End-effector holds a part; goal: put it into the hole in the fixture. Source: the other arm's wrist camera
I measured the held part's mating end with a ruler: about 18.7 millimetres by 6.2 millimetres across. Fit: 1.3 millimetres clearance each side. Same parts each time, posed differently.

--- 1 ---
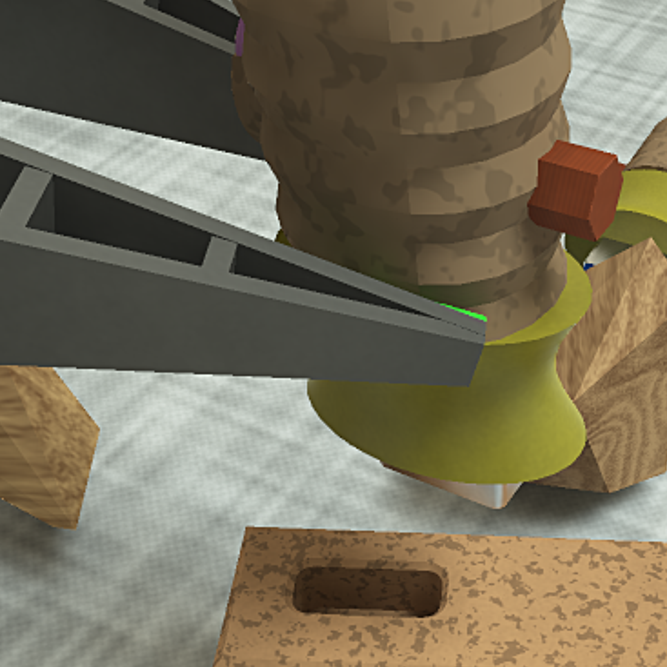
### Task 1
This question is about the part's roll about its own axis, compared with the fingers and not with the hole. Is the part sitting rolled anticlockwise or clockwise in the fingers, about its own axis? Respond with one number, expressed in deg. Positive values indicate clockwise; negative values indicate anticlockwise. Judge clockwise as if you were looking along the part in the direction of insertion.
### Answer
27
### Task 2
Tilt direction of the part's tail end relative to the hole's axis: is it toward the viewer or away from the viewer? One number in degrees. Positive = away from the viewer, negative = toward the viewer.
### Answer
0
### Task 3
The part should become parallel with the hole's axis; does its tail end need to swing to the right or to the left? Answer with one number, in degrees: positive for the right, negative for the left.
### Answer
3
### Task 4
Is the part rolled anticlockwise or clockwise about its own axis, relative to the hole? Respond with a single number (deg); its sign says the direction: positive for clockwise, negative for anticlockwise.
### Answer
27
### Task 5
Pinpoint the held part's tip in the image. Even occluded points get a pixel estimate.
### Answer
(449, 472)
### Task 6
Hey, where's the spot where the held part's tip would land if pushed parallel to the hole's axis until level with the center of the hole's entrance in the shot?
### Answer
(453, 593)
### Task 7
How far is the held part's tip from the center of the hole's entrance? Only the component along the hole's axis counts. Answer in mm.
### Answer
23.5 mm

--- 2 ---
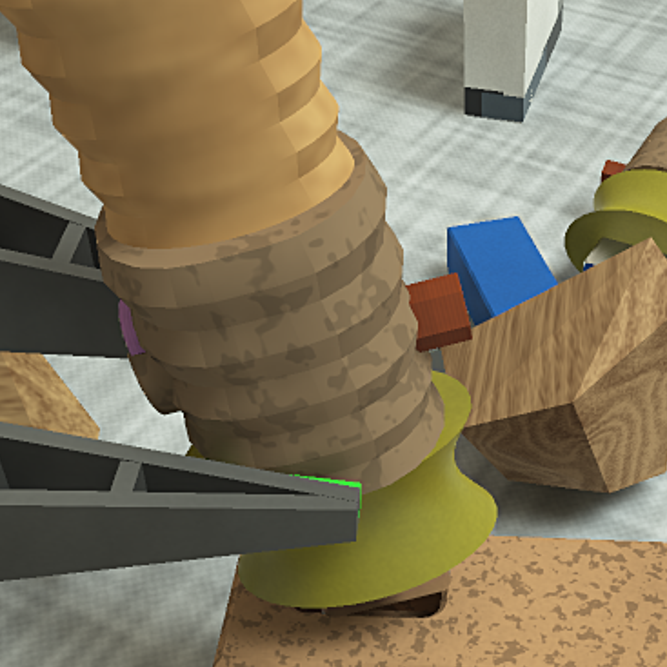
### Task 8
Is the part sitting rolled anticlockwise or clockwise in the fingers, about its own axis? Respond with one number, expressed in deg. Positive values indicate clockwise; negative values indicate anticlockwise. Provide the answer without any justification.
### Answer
-12
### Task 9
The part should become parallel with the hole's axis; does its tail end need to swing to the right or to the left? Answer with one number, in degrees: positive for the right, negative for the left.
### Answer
10
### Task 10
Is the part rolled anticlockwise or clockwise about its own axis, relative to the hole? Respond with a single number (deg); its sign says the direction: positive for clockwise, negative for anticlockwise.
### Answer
-12
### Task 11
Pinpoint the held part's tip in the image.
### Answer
(386, 588)
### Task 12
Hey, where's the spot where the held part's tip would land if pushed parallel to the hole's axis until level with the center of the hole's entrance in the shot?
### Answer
(387, 596)
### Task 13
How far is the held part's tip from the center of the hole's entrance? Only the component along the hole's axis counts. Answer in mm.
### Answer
1.8 mm

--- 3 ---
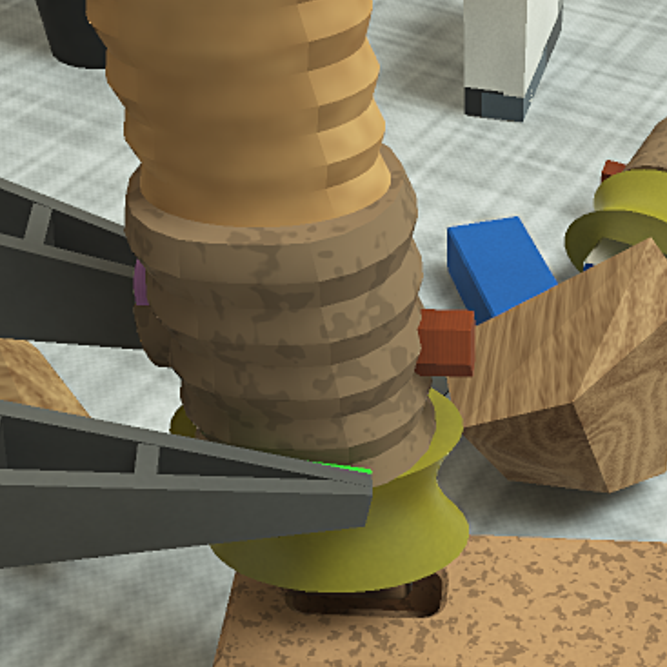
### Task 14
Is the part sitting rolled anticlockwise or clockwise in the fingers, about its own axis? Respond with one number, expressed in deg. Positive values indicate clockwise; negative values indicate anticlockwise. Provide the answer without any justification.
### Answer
10
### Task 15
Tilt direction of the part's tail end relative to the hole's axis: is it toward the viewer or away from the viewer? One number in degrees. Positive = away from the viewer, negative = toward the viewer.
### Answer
1
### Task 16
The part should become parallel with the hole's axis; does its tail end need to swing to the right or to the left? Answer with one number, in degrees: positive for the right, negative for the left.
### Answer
2
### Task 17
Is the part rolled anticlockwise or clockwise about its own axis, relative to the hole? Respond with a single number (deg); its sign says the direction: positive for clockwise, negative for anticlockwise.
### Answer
2
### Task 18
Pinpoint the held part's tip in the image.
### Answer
(348, 581)
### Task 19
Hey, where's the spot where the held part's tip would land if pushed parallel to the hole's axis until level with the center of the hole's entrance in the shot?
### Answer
(349, 584)
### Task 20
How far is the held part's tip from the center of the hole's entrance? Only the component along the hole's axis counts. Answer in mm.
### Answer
0.7 mm

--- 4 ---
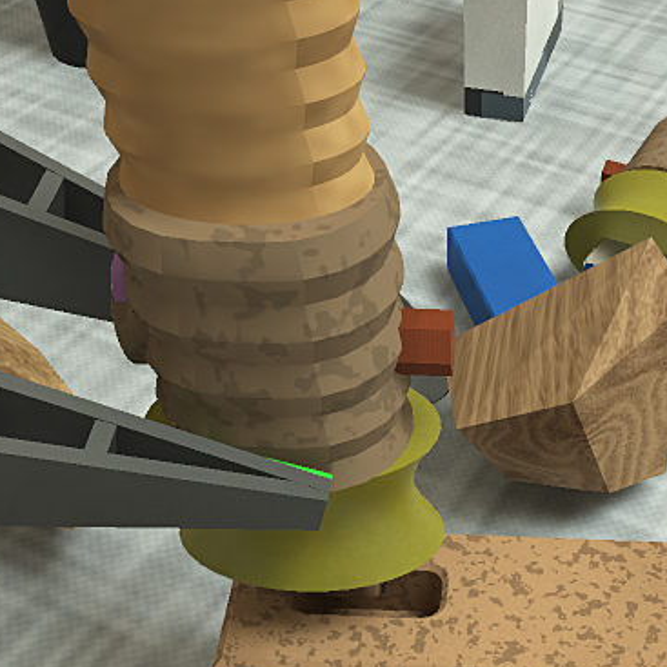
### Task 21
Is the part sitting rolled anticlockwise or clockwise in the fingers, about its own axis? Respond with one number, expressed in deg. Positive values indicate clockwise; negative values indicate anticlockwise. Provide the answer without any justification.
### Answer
0
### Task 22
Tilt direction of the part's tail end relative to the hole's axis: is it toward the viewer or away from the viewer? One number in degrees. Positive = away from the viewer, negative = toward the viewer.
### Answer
0
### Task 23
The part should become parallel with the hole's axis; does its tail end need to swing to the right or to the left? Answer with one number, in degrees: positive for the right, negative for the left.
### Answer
0
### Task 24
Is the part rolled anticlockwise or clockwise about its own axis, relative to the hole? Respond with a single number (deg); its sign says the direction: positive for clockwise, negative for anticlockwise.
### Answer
0
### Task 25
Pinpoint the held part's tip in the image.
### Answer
(322, 579)
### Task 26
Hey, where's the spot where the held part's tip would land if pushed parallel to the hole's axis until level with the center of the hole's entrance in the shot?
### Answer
(323, 585)
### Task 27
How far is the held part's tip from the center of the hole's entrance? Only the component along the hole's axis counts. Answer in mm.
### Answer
1.2 mm

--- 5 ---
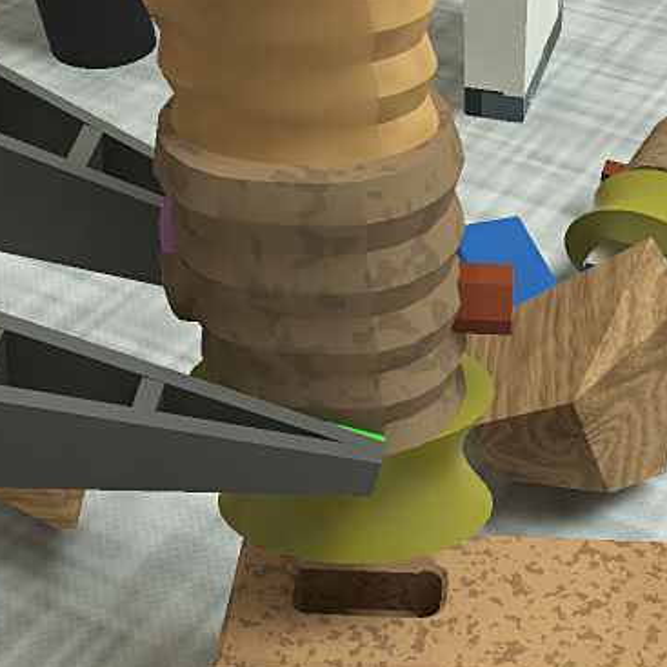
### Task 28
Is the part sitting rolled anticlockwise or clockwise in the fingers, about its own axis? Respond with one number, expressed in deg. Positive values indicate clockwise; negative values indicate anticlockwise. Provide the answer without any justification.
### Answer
0
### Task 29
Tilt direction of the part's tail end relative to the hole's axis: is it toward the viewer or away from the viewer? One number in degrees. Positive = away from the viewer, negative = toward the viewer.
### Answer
0
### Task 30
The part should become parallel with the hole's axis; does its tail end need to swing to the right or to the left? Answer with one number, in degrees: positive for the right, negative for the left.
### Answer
0
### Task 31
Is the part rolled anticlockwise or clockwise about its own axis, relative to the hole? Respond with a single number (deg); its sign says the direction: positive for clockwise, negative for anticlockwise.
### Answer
0
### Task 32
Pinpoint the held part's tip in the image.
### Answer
(362, 554)
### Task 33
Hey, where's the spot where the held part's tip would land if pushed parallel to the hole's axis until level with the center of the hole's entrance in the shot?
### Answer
(367, 587)
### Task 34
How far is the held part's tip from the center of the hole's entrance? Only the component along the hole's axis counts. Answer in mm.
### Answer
7.0 mm

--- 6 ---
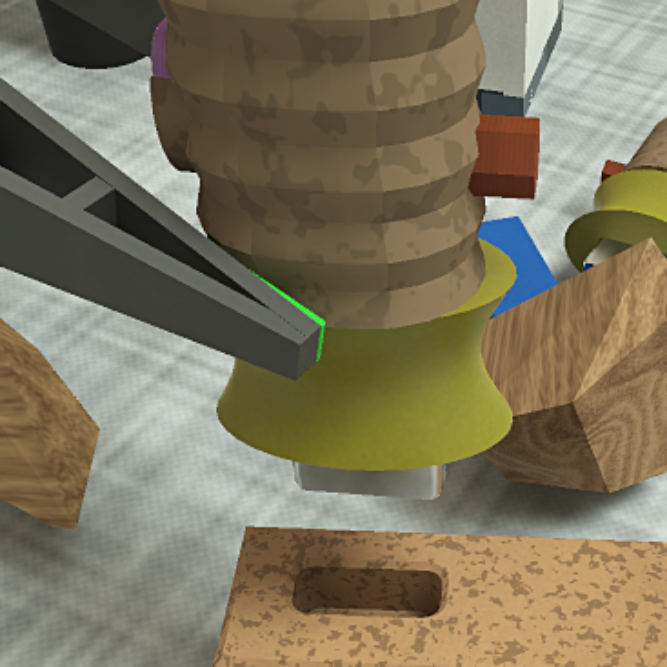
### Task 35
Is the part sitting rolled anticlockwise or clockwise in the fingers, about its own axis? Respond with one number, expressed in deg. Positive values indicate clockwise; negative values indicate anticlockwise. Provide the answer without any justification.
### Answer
-25
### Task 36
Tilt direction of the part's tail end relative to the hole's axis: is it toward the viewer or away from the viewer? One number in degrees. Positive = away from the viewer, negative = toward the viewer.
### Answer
4
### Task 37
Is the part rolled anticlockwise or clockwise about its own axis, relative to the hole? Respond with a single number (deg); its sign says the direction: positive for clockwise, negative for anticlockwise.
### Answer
4
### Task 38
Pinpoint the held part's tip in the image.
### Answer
(372, 480)
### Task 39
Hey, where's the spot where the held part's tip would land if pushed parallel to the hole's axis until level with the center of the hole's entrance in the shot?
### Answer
(383, 586)
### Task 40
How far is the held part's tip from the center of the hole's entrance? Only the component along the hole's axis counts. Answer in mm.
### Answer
20.9 mm

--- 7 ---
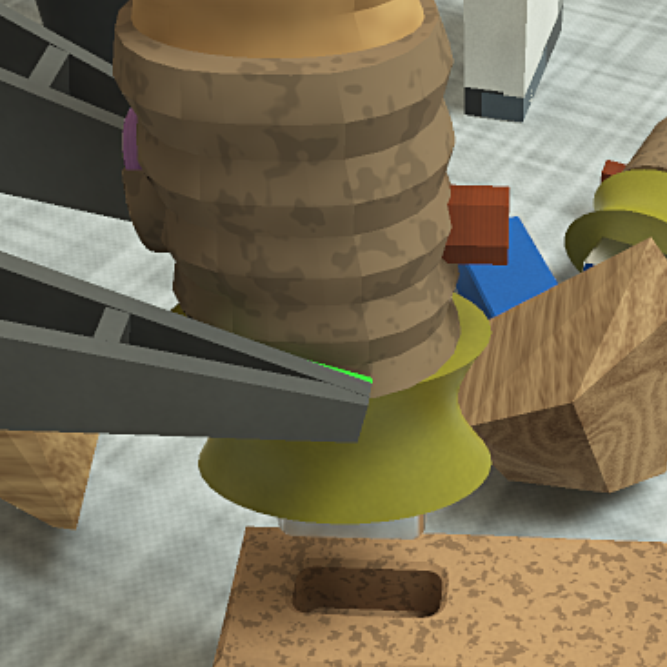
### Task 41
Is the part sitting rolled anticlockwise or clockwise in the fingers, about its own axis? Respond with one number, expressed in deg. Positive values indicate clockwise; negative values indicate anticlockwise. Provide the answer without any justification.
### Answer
0
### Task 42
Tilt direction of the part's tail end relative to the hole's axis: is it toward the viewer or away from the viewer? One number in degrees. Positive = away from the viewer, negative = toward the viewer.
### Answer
1
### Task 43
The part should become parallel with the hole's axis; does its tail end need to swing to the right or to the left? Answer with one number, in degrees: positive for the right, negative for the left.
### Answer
1
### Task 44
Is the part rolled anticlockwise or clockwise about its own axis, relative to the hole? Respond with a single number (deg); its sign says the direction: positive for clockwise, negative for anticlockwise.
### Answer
0
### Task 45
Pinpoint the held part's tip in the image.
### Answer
(354, 521)
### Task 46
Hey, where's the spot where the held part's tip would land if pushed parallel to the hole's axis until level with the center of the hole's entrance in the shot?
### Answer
(365, 600)
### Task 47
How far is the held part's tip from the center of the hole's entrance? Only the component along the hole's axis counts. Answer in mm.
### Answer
16.1 mm

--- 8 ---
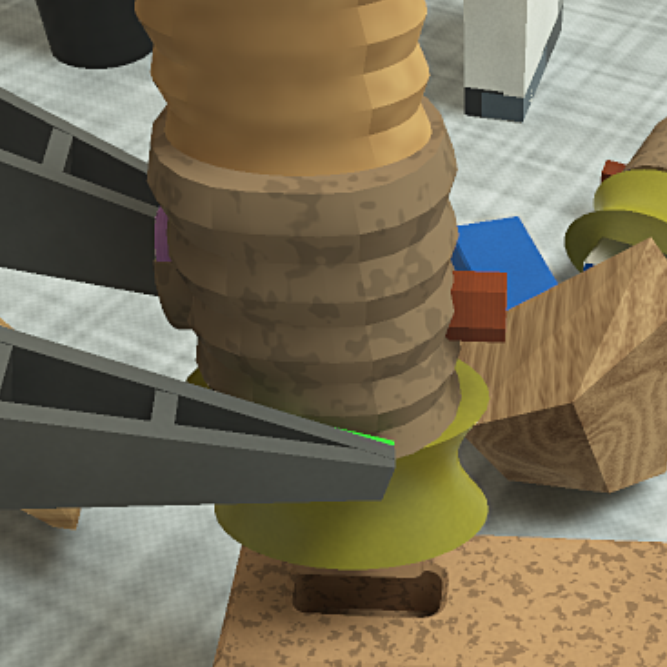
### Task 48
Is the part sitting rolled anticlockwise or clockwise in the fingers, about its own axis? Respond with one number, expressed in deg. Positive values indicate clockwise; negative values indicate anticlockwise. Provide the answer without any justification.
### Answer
7
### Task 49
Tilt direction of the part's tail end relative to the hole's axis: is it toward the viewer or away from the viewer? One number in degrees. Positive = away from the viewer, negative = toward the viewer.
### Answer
0
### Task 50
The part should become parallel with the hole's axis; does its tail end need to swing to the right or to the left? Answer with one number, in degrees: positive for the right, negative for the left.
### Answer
0
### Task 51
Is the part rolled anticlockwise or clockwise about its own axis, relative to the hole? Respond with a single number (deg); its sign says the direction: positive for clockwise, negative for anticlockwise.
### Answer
0
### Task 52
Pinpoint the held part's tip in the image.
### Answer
(359, 559)
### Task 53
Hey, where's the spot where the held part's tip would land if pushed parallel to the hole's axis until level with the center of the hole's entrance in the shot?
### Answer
(363, 589)
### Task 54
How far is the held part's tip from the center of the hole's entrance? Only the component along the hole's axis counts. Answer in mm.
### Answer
6.2 mm
